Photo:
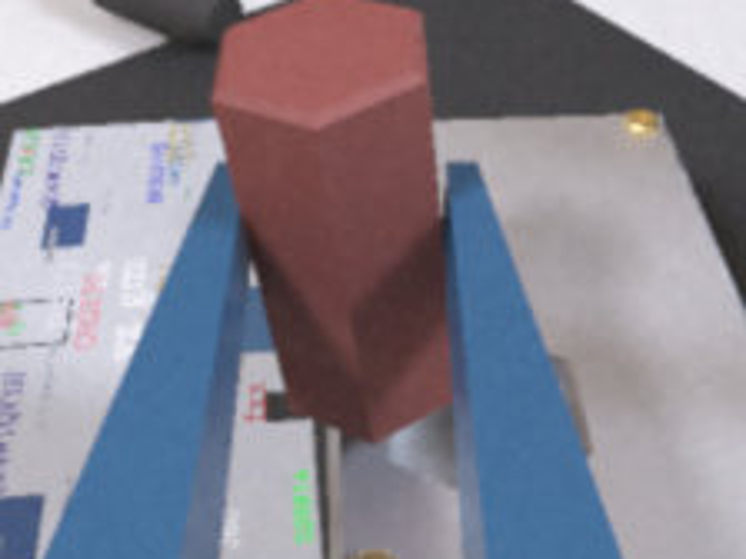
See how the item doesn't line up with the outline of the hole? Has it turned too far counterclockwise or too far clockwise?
clockwise

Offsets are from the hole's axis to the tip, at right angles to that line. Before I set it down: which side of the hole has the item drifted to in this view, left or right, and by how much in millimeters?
Left, 16.1 millimeters

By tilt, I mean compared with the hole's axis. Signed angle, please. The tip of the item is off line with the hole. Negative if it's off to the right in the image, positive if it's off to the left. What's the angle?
-6°

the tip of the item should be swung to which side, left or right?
left

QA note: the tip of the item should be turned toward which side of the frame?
Left
